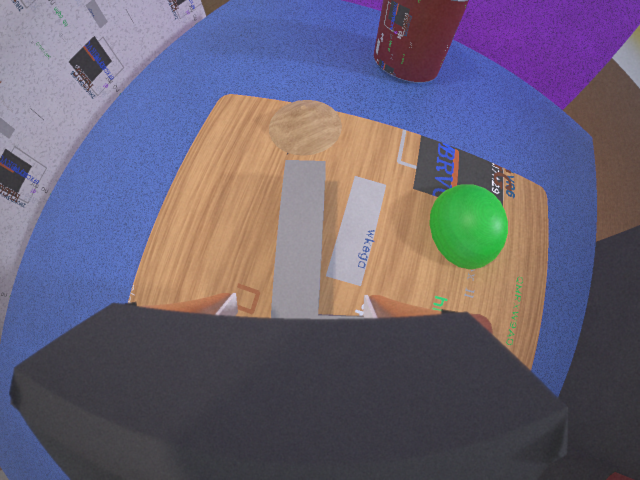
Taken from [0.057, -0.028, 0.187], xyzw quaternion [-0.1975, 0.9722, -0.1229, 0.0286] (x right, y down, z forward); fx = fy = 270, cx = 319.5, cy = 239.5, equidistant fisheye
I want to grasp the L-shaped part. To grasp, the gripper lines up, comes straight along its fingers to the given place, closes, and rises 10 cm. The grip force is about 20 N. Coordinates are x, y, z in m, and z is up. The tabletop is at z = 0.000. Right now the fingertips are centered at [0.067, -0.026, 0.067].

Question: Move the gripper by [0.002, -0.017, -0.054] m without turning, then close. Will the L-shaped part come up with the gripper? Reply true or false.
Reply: true
